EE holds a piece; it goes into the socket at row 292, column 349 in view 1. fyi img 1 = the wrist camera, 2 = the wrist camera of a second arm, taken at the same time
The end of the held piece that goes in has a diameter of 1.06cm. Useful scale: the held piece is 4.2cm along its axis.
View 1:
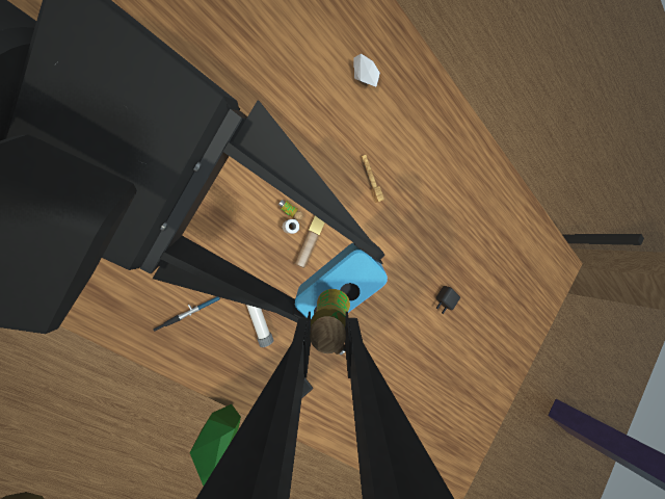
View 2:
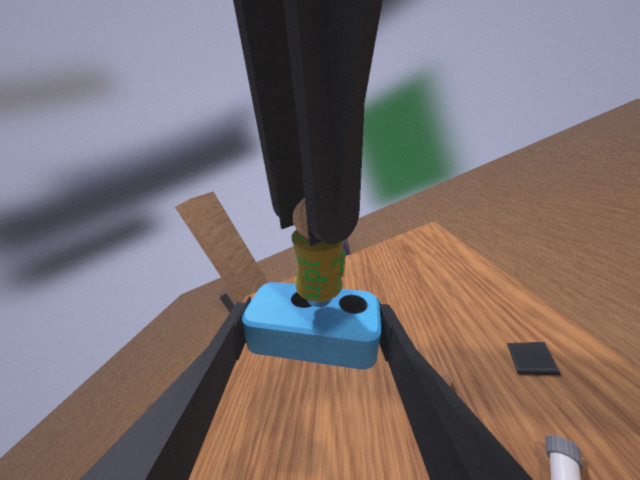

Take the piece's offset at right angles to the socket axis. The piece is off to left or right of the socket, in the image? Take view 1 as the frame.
Left
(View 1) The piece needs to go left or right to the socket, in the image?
Right
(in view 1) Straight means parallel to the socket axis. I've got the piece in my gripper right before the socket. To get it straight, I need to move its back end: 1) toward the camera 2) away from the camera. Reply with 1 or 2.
2
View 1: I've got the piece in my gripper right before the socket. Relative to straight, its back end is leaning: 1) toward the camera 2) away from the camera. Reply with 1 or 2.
1
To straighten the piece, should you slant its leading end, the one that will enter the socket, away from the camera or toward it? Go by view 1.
toward
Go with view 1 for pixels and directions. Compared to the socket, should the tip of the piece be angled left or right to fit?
Left.
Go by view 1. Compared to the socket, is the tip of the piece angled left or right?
Right.
